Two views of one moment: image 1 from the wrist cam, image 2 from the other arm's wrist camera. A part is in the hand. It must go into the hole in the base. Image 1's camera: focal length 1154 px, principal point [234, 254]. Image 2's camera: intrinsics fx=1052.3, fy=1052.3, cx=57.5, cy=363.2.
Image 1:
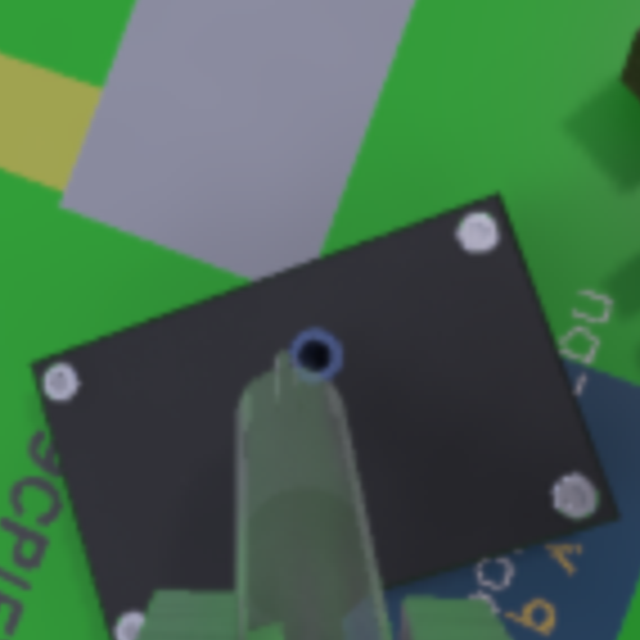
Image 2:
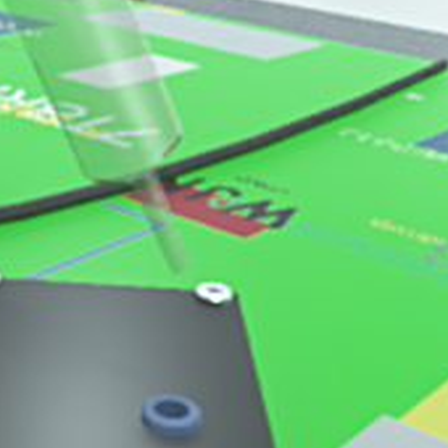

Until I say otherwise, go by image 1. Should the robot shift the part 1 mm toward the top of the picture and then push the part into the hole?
No. Tilt the part's tail end 12.5 degrees to the left and 23.2 degrees toward the top of the picture, pivoting on its tip. Then make that move, and guide it straight in.
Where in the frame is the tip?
[284, 361]
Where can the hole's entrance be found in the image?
[314, 356]
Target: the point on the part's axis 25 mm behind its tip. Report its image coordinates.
[293, 439]
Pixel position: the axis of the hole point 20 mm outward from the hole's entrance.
[291, 354]
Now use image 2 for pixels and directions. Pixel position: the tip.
[181, 268]
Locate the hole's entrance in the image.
[171, 409]
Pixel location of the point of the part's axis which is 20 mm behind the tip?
[127, 143]
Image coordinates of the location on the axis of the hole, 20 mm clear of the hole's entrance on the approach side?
[185, 287]
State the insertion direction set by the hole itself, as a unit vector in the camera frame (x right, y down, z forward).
[-0.04, 0.87, 0.48]
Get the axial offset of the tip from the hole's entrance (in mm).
23 mm
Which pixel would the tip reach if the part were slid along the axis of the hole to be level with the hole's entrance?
[166, 406]
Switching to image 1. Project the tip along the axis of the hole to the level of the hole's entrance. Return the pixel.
[311, 362]
